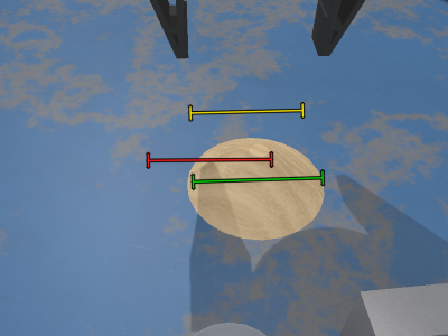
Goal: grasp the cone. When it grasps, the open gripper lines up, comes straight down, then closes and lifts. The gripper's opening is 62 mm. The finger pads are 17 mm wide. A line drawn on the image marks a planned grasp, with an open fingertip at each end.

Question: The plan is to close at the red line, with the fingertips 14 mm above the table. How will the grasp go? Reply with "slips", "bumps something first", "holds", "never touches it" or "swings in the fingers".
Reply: bumps something first
